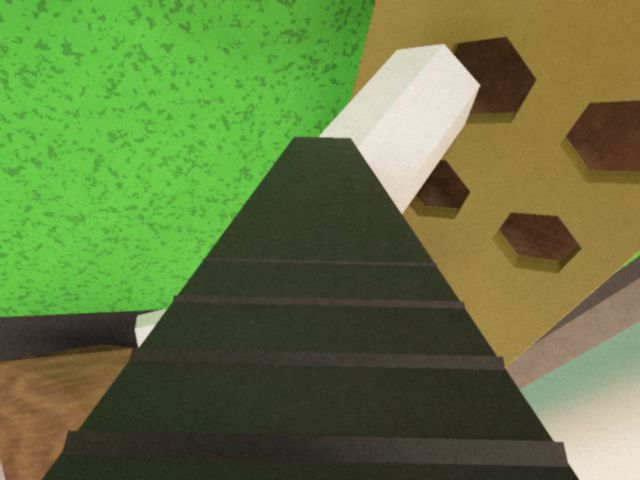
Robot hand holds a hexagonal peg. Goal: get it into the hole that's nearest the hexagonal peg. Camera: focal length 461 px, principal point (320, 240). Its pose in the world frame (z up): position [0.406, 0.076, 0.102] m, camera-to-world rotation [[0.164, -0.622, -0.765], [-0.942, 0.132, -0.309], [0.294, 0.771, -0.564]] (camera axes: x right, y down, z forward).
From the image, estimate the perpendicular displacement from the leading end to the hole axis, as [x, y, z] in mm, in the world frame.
[0.6, -5.2, 5.9]

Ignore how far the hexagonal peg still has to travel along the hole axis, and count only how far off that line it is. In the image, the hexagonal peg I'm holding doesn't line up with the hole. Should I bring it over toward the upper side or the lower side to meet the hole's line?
lower

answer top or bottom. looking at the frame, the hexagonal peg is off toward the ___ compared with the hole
top

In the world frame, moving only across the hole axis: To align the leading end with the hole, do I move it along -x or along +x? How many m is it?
+x, 0.0006 m

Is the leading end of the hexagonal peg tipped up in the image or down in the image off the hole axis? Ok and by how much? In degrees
Up, 12°

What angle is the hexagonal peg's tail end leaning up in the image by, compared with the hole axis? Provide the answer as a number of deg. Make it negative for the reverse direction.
-12

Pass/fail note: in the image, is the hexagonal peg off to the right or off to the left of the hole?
Off to the left

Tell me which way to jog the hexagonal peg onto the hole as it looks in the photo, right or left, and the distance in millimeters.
Right, 7.8 millimeters

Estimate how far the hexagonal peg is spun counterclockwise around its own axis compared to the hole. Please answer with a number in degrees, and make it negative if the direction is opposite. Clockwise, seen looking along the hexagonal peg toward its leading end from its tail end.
+3

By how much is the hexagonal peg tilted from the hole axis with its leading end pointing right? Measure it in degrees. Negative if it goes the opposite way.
+4

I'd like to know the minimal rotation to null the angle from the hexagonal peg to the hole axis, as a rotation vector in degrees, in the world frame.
[2, 8, -9]

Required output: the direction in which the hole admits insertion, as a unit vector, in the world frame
[0.00, -0.75, -0.66]
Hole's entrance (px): (483, 83)
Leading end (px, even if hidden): (432, 86)
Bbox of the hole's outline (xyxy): [438, 37, 533, 124]
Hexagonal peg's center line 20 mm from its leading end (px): (381, 151)
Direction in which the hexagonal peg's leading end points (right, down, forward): [0.56, -0.71, 0.42]
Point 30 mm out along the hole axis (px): (428, 159)
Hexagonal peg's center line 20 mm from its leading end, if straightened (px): (390, 135)
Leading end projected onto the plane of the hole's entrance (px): (446, 70)
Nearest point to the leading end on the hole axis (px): (470, 101)
